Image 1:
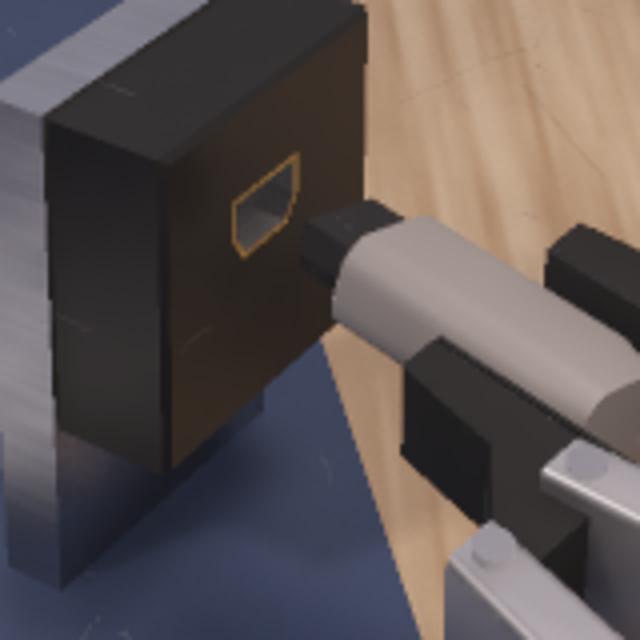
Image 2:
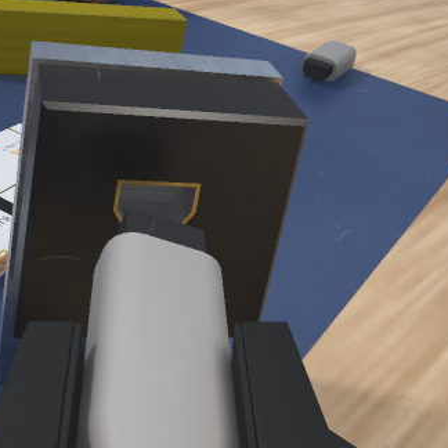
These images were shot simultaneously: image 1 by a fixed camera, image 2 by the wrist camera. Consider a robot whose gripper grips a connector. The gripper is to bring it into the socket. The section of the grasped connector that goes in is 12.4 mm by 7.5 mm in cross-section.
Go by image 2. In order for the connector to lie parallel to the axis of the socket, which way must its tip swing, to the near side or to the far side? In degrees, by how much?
2° to the far side
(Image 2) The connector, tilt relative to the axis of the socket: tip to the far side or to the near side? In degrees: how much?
2° to the near side
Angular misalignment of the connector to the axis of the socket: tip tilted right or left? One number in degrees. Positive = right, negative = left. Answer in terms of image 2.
11
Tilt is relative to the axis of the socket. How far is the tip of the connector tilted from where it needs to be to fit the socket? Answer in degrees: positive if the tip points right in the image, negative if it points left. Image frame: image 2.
+11°
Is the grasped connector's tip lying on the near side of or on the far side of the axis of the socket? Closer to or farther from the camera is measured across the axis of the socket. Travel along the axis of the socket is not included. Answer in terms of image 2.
near side
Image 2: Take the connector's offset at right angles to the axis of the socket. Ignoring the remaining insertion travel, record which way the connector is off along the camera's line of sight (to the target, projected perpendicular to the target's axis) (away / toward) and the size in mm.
Toward, 2 mm
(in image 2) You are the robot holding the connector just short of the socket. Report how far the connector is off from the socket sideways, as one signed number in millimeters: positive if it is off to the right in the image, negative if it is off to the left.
-1 mm
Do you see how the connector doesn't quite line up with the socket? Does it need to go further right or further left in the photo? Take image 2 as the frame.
It needs to go further right.
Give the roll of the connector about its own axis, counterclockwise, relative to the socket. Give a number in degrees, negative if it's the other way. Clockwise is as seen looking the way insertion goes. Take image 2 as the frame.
-11
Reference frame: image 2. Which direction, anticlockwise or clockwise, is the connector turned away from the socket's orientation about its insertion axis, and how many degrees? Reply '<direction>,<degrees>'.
clockwise,11
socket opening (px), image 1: (265, 209)
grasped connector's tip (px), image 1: (331, 234)
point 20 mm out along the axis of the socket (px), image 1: (403, 261)
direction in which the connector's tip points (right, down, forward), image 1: [-0.68, -0.41, 0.61]
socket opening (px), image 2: (155, 206)
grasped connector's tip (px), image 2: (157, 235)
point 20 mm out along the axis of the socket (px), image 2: (180, 281)
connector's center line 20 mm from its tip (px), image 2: (157, 336)
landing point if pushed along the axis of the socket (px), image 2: (145, 198)
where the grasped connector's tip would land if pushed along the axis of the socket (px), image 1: (256, 206)
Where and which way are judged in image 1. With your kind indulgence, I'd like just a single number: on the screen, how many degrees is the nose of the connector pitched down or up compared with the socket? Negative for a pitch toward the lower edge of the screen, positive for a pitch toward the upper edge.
+11°
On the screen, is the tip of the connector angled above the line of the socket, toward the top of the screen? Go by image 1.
Yes
